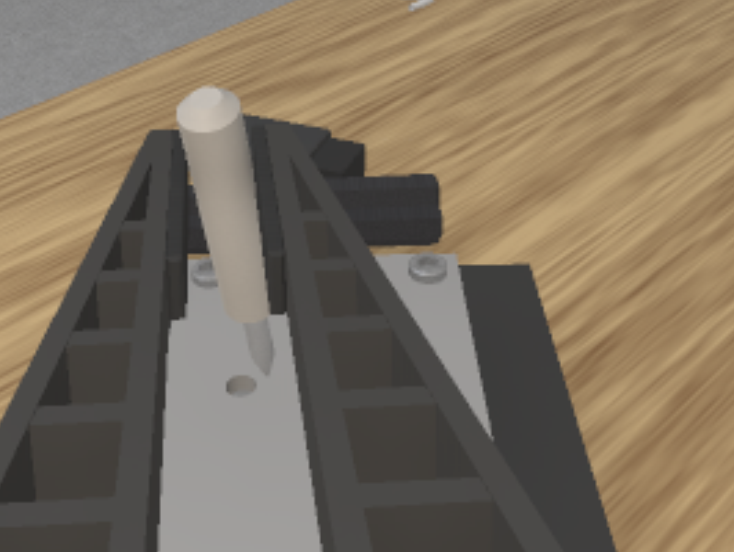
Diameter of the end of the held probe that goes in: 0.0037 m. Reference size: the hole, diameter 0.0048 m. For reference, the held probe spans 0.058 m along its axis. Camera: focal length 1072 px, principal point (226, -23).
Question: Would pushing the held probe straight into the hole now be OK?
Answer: Not yet. Tilt the held probe's back end 5° right and 14° away from the camera, pivoting on its lower end. Shift the held probe 4.3 mm left and 0.8 mm away from the camera. Then push it straight in.
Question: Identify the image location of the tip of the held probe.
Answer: (267, 375)
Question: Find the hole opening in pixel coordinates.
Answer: (240, 385)
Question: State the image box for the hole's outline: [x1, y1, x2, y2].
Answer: [225, 375, 256, 396]
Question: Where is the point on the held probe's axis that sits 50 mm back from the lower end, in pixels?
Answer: (215, 141)
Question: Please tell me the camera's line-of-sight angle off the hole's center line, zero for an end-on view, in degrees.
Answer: 49°
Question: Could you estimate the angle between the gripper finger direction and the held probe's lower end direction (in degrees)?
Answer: 69°
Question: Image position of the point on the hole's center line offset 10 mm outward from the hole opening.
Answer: (235, 333)
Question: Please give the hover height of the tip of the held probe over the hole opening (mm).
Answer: 2.2 mm
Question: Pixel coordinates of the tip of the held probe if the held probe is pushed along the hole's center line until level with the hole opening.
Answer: (268, 386)
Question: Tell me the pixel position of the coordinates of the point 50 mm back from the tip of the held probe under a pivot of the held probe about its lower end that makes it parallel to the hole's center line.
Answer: (242, 85)
